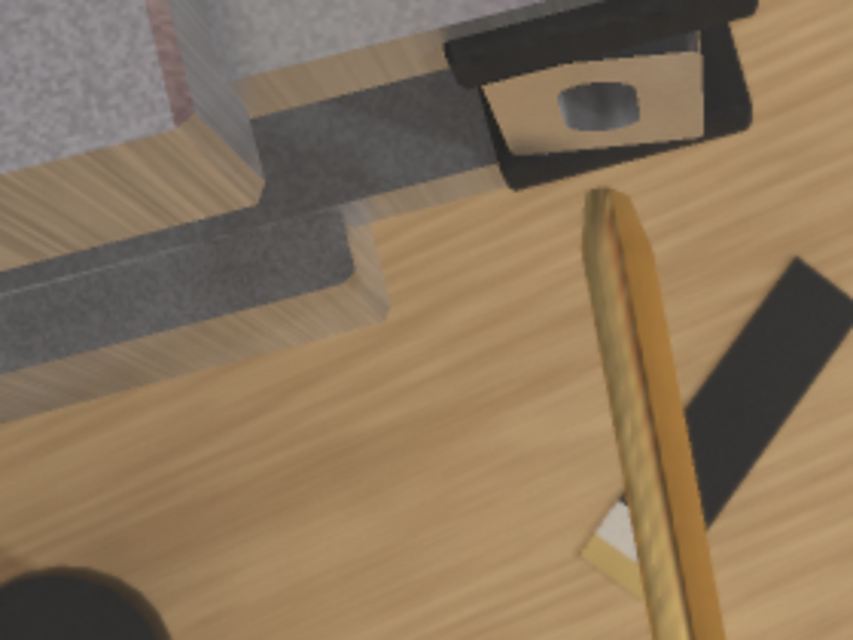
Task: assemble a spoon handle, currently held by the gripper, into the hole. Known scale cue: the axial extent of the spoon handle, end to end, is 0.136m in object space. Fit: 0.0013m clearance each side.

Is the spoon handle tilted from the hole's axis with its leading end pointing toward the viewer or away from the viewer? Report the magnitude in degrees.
2.9° toward

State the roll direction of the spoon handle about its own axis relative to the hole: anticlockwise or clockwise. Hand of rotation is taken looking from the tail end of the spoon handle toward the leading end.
anticlockwise

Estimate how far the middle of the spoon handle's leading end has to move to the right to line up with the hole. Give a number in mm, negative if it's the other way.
0.1

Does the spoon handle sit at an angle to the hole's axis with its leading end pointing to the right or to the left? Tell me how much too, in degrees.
4.6° left

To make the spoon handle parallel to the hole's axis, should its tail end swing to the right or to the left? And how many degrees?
4.6° left

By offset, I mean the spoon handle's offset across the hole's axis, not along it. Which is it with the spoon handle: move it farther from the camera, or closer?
Move it farther from the camera, 3.9 mm.

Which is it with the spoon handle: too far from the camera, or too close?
Too close to the camera, 3.9 mm.

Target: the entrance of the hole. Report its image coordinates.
(599, 107)

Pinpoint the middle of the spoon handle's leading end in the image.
(607, 194)

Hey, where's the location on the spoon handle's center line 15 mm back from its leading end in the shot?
(646, 405)

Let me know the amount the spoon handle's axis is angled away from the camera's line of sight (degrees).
79.0

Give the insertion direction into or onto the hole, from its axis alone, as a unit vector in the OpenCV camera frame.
[-0.12, -0.98, 0.15]

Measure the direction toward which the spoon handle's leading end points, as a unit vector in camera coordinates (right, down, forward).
[-0.19, -0.98, 0.09]

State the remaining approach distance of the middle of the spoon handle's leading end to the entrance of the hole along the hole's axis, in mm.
7.5 mm

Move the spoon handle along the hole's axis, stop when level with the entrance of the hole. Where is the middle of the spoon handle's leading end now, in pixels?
(597, 91)
